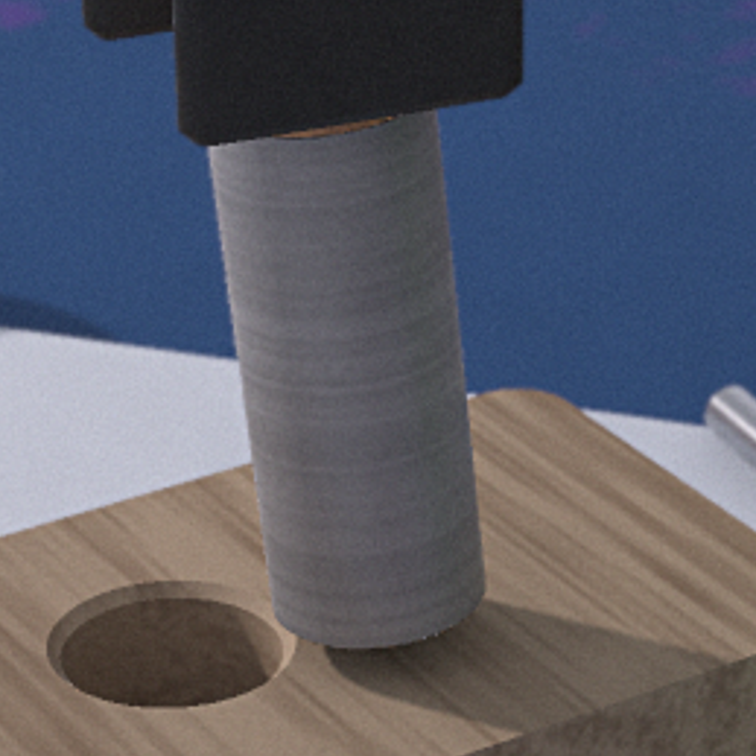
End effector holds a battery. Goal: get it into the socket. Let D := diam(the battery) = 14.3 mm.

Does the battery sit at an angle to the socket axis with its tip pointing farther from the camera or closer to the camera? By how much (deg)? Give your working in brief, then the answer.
If it were straight, the battery would be seen about 60° from end-on
It's seen about 62° from end-on
Its tail end leans 62 - 60 = 2° farther from the camera, so its tip points closer to the camera
Answer: 2° closer
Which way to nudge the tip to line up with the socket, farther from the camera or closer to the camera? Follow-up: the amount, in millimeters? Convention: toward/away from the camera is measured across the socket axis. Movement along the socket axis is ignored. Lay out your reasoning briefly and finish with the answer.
Tip at [379, 599], socket at [171, 642]
Gap along the axis ≈ 2.6 mm
Pushed straight in, it lands at [380, 633]
Its miss has a component of 3.9 px farther from the camera
Scale that way ≈ 7.66 px/mm
Offset = 3.9 / 7.66 = 0.5 mm
Answer: 0.5 mm closer
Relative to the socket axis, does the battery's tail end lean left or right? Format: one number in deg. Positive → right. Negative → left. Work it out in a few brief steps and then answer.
Tip at [379, 599]
30 mm back along its center line: [328, 176]
If it were straight, that would be at [374, 179]
The difference has a component of 46.1 px left
At about 16.12 px/mm, that's 46.1 / 16.12 = 2.9 mm
Its tail end leans asin(2.9 / 30) = 6° that way, so its tip points right
Answer: -6
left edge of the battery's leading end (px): [273, 611]
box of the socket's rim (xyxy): [60, 587, 282, 700]
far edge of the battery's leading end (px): [376, 549]
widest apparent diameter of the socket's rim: 223 px
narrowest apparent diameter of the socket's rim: 113 px
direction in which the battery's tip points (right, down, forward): [0.10, 0.84, 0.54]
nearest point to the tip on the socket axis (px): [169, 608]
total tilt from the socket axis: 6°
